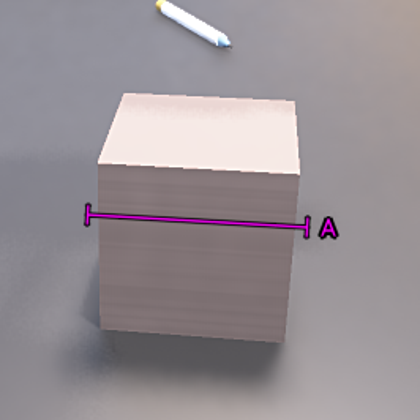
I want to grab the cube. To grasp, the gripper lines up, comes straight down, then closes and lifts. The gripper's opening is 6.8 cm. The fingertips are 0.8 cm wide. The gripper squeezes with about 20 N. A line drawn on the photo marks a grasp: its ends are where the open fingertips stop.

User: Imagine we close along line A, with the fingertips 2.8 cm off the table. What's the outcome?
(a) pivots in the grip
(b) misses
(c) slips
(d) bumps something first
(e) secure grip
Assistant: e
